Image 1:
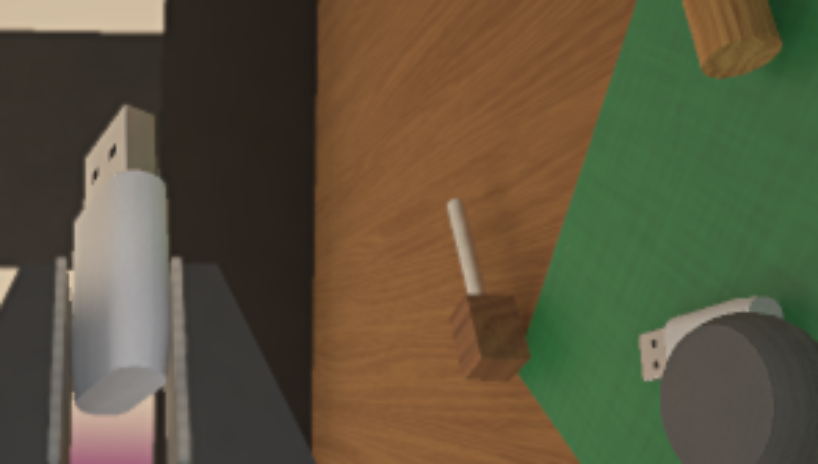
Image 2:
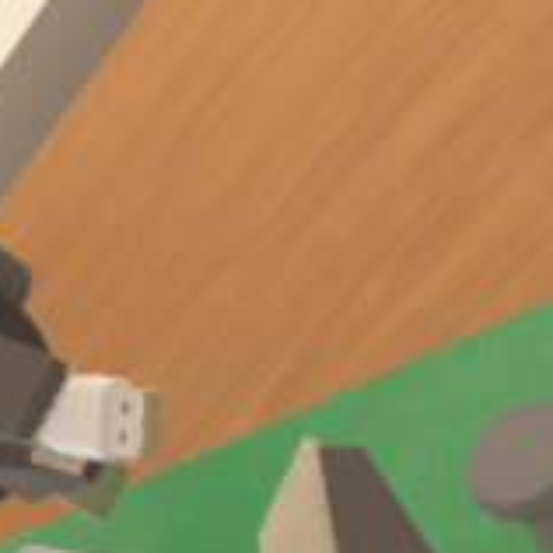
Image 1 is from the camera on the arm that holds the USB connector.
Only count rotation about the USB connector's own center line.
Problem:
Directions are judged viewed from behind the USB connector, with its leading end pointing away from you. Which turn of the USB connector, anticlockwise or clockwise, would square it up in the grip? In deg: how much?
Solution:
28° anticlockwise
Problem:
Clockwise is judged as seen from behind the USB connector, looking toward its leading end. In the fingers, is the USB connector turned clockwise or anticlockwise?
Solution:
Clockwise
